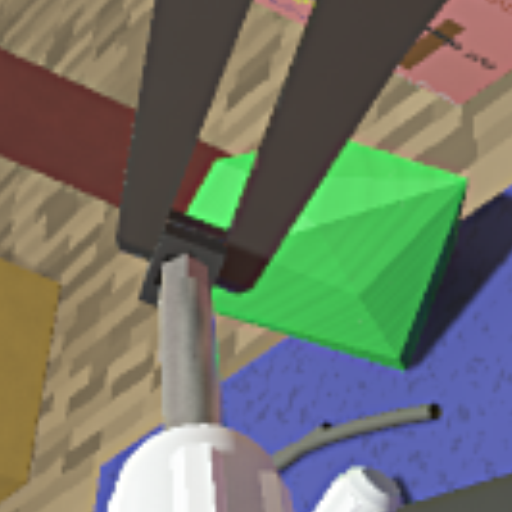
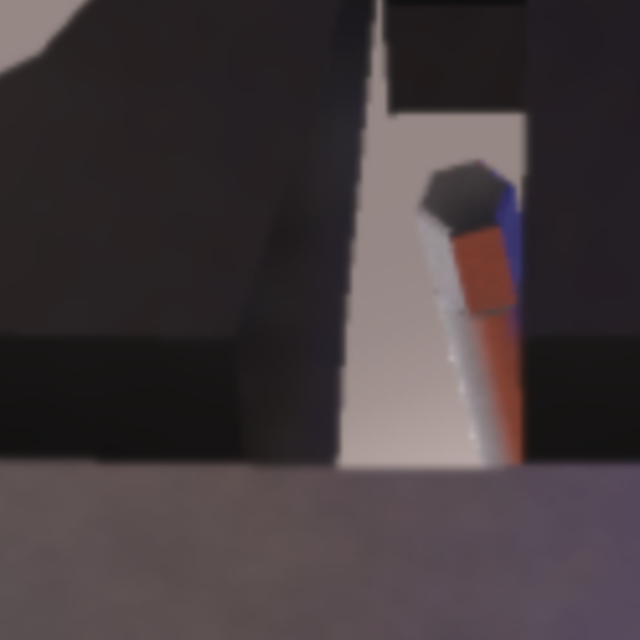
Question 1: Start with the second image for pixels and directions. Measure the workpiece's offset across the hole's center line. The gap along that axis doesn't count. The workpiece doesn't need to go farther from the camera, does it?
Yes, it does.
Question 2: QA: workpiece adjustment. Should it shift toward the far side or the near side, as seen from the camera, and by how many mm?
Far side, 2 mm
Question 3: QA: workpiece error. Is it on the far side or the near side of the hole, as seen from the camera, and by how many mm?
Near side, 2 mm
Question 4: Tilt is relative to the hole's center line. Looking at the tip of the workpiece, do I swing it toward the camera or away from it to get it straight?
Away
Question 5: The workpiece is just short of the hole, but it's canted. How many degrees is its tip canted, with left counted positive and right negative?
+6°
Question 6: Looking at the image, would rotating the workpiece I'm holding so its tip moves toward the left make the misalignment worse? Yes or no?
Yes
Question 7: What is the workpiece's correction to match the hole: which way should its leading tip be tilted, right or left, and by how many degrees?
Right, 6 degrees
